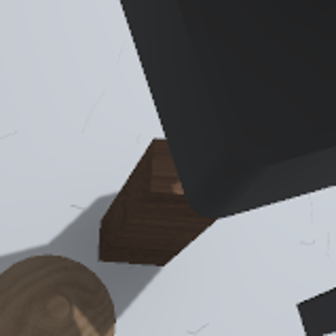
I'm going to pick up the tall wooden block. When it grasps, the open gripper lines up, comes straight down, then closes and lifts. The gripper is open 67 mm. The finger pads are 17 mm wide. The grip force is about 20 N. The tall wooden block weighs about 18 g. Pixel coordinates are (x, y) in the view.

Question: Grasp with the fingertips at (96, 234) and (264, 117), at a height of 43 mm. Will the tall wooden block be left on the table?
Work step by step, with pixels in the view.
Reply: Way in: clear.
The fingers overlap it by 34 mm from their tips.
Width at the pads: 29 mm
Once gripped, the pads press on it head-on.
Weight: about 18 g
Center of mass: (159, 211), 5 mm horizontally from the middle of where it's gripped
The pads can hold that.
Answer: No.
